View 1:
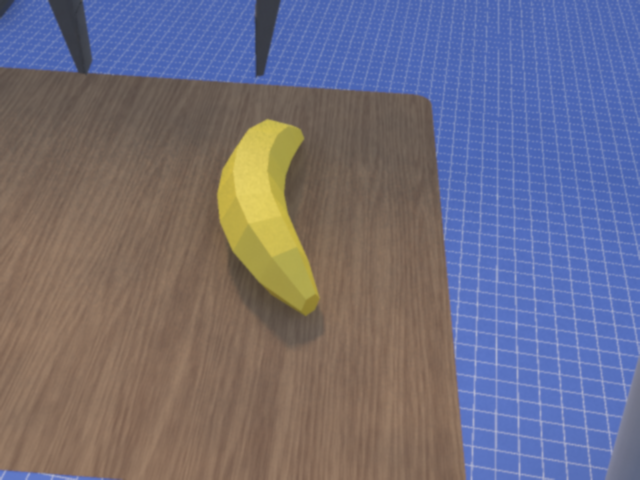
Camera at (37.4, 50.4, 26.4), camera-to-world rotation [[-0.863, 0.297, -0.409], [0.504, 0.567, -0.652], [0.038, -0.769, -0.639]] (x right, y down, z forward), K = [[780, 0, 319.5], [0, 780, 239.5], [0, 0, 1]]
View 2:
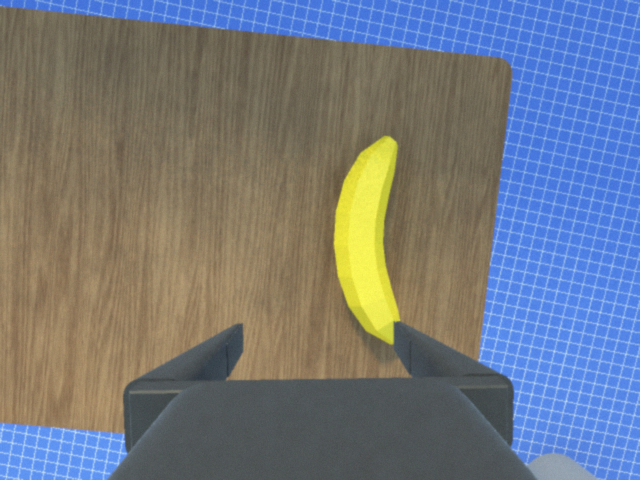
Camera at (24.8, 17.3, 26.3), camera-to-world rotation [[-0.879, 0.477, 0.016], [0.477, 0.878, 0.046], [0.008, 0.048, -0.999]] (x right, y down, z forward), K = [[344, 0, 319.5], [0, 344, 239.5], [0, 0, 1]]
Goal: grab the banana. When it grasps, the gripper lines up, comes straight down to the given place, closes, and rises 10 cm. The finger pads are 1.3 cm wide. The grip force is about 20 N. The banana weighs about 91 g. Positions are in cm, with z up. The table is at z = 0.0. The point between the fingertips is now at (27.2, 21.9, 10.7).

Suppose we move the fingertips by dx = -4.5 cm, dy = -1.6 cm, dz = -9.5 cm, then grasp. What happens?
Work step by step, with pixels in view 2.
Open fingertips: (315, 245) and (409, 244)
Their height above the table: 1.2 cm
Way in: clear.
The fingers overlap it by 1.8 cm from their tips.
Width at the pads: 3.5 cm
Once gripped, the pads press on it head-on.
Weight: about 91 g
Center of mass: (367, 243), 0.6 cm horizontally from the middle of where it's gripped
The pads can hold that.
Answer: It's held firmly, and lifts cleanly.

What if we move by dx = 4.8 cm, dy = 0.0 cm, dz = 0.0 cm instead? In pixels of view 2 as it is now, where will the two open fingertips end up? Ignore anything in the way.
(152, 386) and (301, 384)

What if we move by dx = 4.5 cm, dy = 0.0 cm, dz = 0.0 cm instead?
(157, 383) and (306, 381)

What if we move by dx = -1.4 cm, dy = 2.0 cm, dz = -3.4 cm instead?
(295, 337) and (418, 335)
